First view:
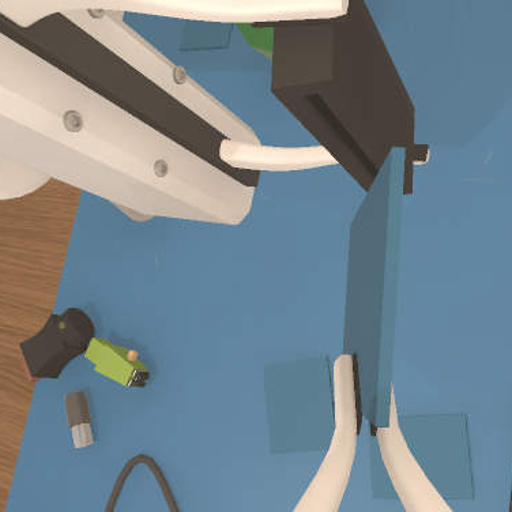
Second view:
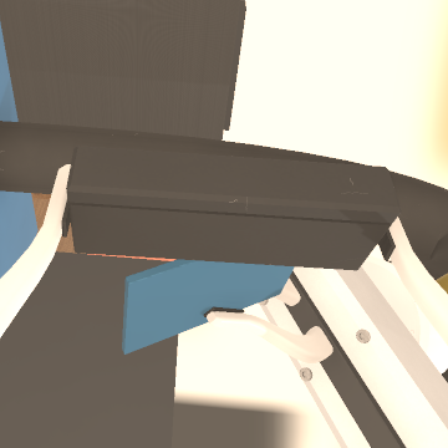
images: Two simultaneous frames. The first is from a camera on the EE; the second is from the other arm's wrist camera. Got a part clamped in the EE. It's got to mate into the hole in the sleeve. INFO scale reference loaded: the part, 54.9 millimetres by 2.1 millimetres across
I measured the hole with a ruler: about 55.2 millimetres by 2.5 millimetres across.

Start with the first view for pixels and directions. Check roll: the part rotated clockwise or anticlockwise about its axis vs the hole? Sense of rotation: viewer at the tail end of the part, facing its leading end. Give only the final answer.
Clockwise

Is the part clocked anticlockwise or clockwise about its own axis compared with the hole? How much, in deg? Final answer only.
Clockwise, 25 deg

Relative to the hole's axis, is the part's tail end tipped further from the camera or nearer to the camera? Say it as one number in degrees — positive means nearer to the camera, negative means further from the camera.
-1

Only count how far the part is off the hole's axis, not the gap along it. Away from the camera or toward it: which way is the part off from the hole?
toward

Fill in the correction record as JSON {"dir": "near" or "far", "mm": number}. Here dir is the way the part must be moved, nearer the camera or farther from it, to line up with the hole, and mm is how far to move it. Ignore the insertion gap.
{"dir": "far", "mm": 6}

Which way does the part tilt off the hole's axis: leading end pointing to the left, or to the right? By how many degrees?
Right, 1 deg

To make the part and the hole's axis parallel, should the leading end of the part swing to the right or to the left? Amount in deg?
Left, 1 deg

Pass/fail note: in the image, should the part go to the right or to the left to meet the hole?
To the left
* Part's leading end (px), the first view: [371, 194]
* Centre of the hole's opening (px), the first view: [356, 153]
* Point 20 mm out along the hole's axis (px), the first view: [353, 243]
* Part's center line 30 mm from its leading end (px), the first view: [362, 338]
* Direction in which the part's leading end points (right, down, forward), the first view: [0.07, -1.00, 0.04]
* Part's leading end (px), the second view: [228, 245]
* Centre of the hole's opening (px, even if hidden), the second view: [216, 239]
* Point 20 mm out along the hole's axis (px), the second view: [205, 279]
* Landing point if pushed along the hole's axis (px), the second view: [236, 222]
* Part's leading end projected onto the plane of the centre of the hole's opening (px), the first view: [373, 142]
